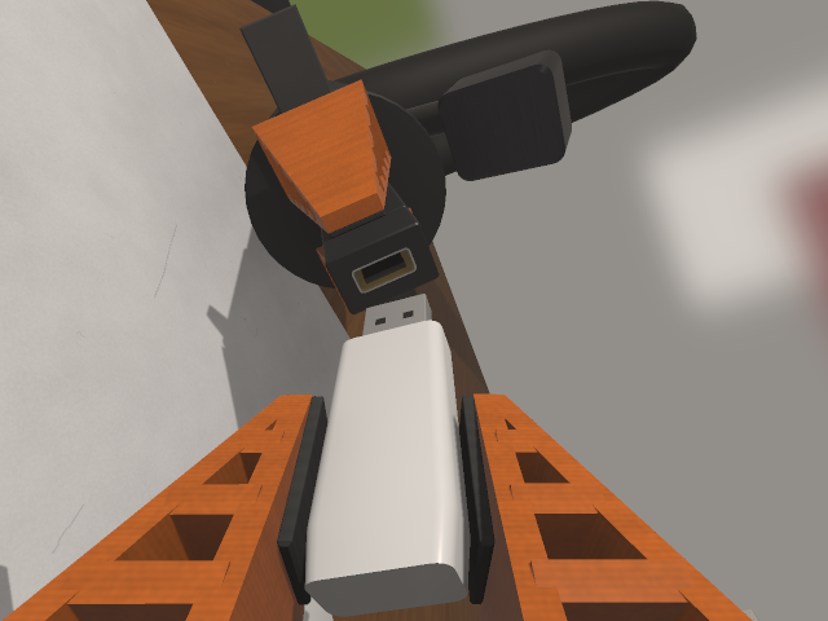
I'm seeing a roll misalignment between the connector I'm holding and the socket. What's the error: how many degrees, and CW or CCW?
3° CW

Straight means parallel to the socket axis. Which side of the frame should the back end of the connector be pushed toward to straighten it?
Right

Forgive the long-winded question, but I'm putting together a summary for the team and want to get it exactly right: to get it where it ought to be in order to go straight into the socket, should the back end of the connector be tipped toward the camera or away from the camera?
Toward

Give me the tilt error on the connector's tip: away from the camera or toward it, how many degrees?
Toward the camera, 3°

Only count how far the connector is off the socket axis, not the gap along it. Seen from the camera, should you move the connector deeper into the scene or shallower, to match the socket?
Shallower

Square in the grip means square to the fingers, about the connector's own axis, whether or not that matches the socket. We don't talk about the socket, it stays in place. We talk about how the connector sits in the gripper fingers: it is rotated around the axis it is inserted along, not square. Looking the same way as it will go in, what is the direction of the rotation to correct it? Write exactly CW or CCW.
CW

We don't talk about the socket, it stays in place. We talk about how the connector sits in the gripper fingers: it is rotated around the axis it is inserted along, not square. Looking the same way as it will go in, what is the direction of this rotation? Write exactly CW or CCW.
CCW
